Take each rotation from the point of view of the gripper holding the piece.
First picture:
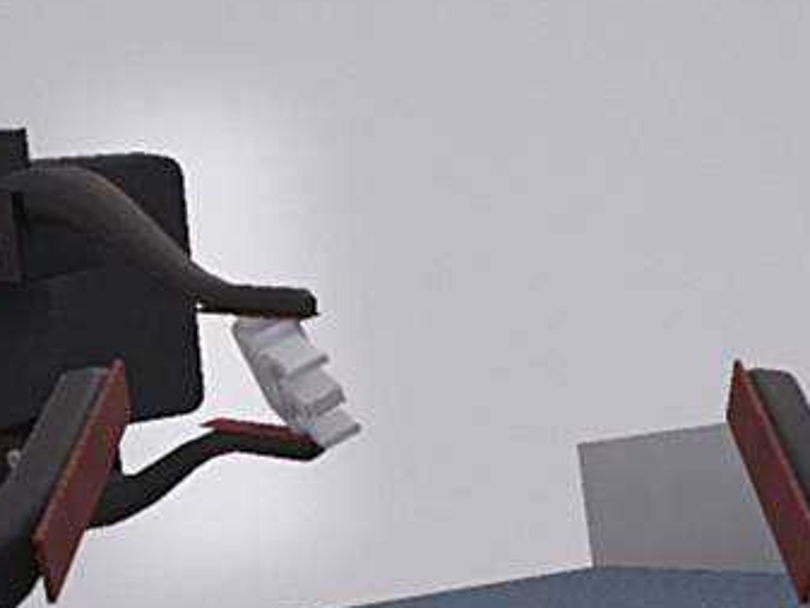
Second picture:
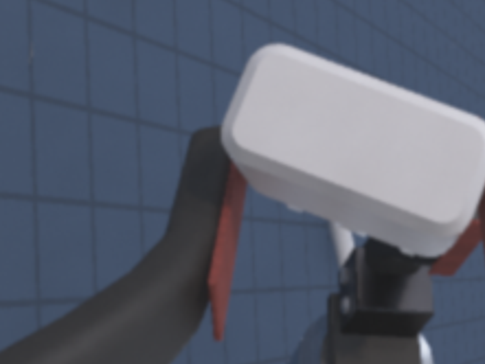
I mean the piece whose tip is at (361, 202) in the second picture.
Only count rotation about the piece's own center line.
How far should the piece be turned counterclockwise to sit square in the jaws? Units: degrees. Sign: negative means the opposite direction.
21.2
